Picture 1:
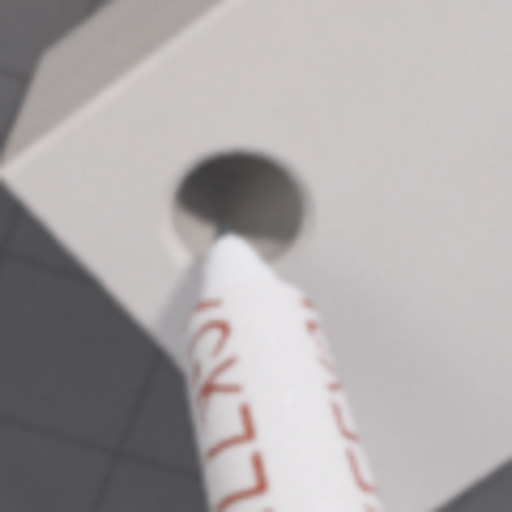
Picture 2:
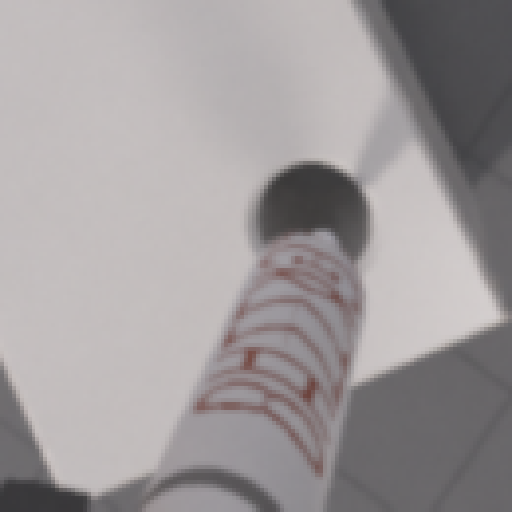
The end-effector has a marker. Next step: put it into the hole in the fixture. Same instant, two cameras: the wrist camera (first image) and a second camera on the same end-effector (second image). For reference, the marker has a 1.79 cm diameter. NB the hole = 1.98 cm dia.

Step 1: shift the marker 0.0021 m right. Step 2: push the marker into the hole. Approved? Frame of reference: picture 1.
Not yet. Tilt the marker's rear end 9.3° left and 3.6° to the near side, pivoting on its leading end. Then make that move, and slide it straight in.
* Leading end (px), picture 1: (222, 228)
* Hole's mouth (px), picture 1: (237, 218)
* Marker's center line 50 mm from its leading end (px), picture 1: (280, 449)
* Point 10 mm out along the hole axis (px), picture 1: (236, 249)
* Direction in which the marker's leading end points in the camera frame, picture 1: [-0.23, -0.40, 0.89]
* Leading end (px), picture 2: (327, 235)
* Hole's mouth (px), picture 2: (314, 224)
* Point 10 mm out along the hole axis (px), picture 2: (315, 252)
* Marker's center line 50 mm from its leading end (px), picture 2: (283, 362)
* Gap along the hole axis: 0.0031 m
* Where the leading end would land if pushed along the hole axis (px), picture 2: (327, 227)
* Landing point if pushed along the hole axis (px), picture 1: (223, 219)

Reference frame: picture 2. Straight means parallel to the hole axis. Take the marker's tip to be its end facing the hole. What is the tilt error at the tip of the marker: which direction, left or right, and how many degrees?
Right, 7.7°

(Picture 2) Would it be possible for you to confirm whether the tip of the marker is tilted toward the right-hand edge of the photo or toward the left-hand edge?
It is tilted toward the right-hand edge.
